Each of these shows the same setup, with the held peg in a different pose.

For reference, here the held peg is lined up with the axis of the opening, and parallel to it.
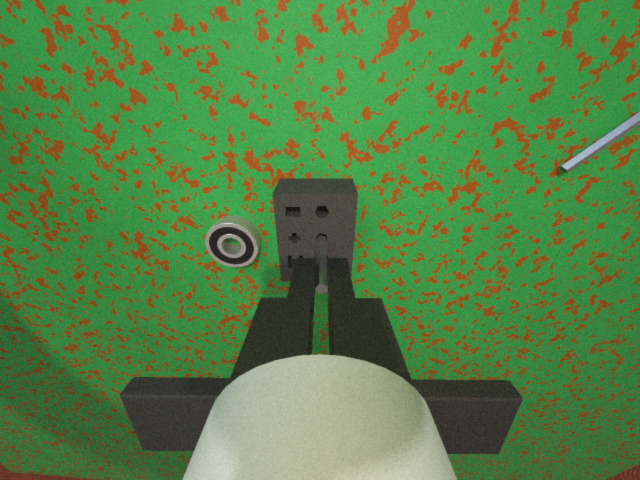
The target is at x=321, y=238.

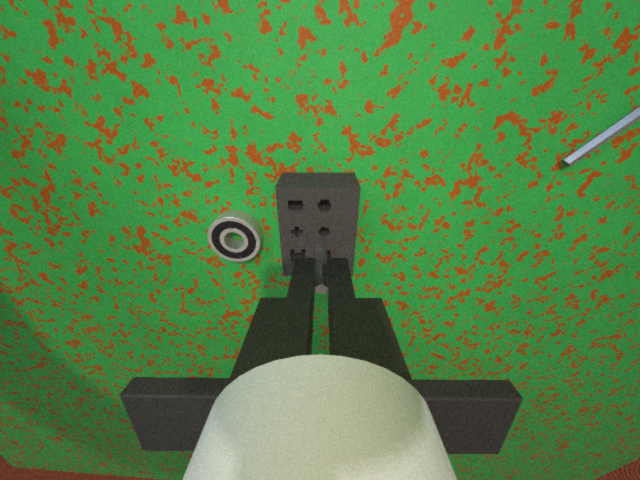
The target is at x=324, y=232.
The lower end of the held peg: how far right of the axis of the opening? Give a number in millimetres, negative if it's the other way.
-2.8
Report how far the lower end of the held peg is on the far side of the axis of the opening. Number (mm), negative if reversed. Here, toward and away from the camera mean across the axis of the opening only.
3.3
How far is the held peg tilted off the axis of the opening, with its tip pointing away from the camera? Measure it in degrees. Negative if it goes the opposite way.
0
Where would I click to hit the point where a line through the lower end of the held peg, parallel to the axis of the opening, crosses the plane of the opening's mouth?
x=320, y=236

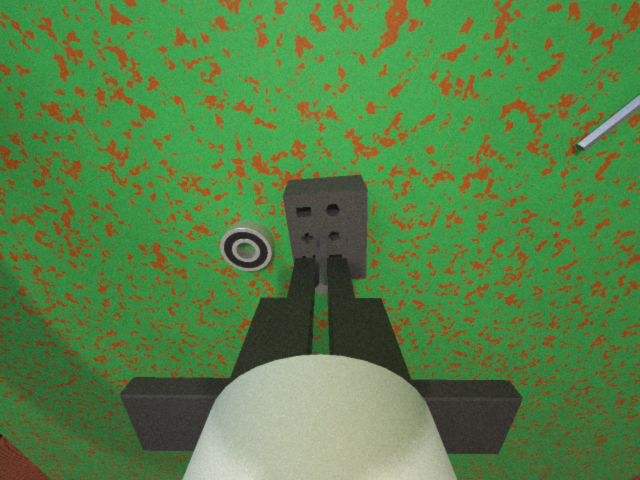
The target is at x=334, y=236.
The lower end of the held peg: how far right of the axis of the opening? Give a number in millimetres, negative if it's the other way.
-9.1
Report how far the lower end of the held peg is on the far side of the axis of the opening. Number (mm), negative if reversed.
0.5
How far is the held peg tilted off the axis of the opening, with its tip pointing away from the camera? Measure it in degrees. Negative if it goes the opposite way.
0
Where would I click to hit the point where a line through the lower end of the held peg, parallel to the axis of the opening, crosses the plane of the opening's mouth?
x=321, y=237

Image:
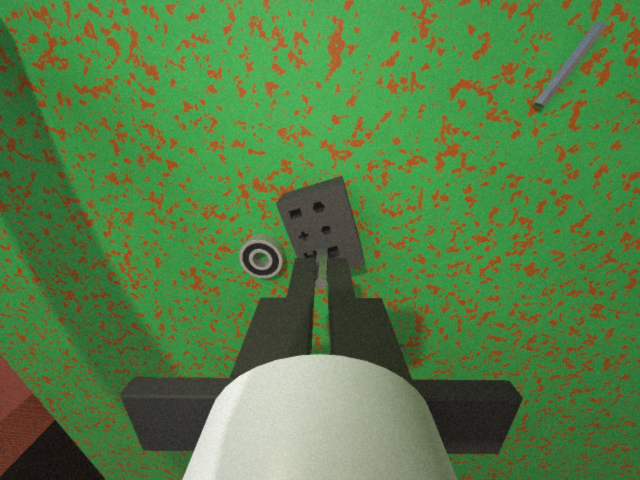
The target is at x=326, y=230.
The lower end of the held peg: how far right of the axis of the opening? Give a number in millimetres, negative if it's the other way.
-0.6
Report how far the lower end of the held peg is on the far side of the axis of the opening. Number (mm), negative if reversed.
-1.5
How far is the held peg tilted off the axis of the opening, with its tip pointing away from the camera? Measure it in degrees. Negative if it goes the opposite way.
1
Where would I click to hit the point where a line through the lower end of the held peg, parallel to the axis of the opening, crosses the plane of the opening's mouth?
x=325, y=228

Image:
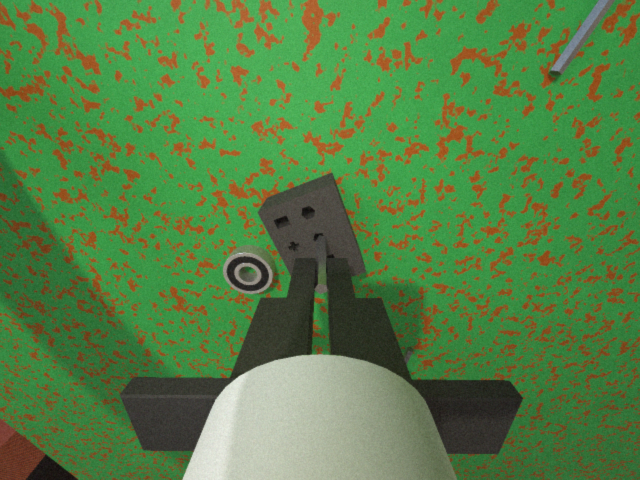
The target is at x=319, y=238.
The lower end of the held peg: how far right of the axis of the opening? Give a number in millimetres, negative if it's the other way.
1.7
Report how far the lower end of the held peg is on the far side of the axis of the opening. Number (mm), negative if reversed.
0.4
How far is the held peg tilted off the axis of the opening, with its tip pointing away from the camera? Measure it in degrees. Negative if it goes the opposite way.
-4
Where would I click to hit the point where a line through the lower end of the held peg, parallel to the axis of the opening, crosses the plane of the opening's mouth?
x=321, y=238
